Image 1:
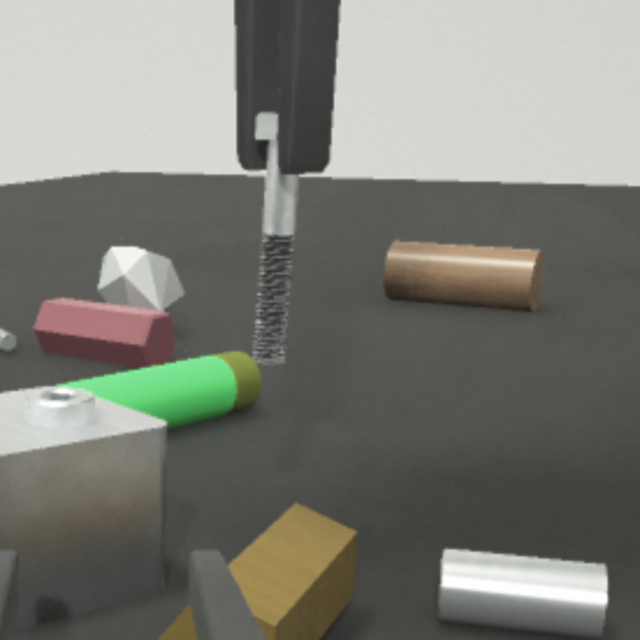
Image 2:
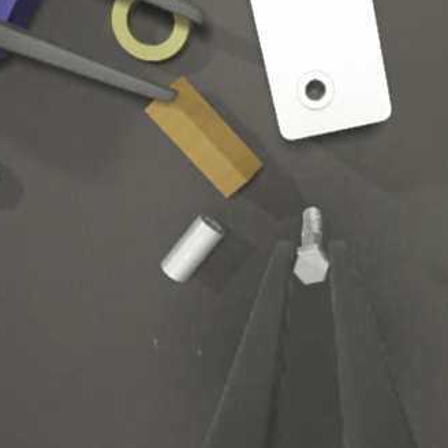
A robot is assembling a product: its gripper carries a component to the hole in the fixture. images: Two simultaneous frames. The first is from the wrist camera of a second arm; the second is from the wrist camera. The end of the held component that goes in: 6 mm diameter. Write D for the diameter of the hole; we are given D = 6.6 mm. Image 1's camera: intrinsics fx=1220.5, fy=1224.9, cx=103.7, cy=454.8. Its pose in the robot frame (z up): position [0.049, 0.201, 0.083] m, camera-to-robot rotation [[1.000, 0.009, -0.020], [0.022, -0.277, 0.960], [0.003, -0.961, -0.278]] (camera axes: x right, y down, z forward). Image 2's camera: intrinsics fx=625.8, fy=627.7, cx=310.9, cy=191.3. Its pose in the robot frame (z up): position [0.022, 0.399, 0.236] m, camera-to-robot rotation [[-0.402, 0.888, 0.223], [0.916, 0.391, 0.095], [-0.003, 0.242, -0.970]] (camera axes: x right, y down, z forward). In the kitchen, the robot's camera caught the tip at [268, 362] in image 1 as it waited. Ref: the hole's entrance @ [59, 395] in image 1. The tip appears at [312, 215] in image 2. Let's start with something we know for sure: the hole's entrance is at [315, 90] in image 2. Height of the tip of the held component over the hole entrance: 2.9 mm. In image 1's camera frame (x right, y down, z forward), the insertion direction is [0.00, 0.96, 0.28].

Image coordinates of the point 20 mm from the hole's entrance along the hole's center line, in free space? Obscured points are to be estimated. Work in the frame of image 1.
[59, 278]
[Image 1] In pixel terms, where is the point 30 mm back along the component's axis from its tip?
[281, 194]
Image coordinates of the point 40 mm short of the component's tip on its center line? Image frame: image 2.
[311, 262]
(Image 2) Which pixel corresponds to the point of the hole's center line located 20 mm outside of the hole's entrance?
[315, 96]
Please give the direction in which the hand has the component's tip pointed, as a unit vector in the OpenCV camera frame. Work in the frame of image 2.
[0.01, -0.28, 0.96]
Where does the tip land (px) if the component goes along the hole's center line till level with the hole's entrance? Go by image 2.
[312, 213]
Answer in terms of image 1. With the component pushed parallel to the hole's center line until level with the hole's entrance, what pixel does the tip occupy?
[267, 377]
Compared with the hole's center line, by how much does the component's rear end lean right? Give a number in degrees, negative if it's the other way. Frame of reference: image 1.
2
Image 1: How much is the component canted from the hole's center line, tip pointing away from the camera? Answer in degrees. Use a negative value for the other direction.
-1
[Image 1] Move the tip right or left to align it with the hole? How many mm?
Left, 37 mm
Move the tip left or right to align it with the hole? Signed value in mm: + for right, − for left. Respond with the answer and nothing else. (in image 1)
-37
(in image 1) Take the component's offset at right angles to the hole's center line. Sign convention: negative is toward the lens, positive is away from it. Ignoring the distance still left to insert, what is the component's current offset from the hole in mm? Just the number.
17
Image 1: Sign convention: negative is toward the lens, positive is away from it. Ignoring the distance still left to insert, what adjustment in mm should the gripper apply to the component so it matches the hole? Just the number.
-17
